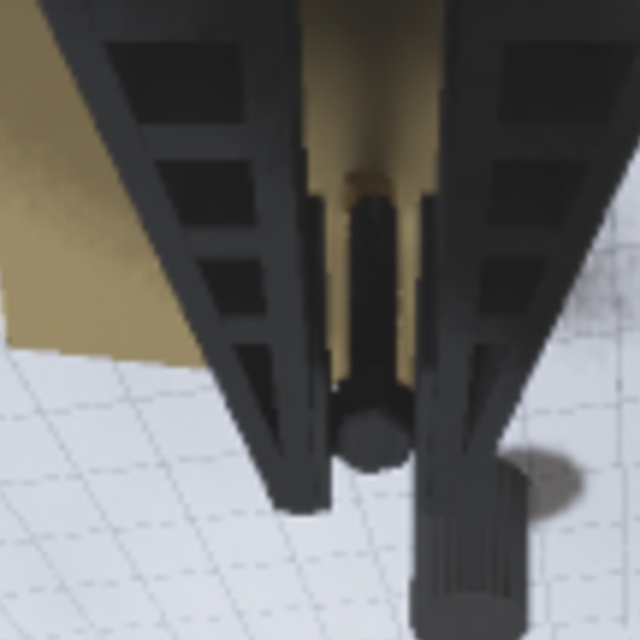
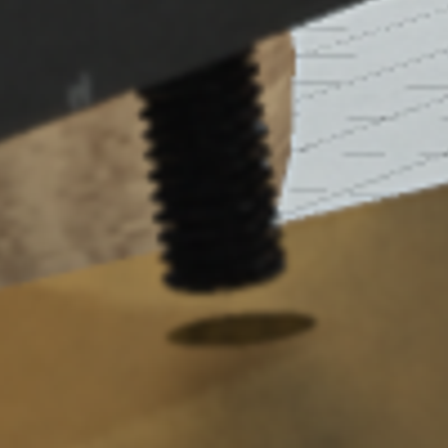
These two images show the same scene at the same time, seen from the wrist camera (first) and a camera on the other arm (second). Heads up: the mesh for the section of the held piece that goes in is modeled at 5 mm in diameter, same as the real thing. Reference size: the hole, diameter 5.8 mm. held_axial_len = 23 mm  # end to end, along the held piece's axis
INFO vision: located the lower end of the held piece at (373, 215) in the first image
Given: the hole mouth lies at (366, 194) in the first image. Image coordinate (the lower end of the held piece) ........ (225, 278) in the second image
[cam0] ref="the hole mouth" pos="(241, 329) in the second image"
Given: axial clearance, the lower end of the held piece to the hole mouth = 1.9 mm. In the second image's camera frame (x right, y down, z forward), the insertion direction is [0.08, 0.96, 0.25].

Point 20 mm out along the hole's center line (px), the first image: (366, 400)
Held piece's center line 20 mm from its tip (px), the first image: (371, 413)
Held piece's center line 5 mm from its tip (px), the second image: (207, 151)
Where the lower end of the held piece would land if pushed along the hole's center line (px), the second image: (230, 327)
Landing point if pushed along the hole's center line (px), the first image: (373, 195)
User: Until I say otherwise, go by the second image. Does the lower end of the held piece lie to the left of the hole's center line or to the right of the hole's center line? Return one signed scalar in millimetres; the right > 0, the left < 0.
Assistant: -0.4
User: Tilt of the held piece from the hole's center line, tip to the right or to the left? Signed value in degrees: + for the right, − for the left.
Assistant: 2
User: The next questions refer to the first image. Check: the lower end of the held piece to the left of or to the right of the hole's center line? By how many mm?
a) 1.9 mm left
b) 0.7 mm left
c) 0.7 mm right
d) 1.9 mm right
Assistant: c
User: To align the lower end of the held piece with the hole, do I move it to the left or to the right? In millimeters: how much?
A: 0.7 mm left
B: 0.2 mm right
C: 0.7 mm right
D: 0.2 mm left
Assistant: A
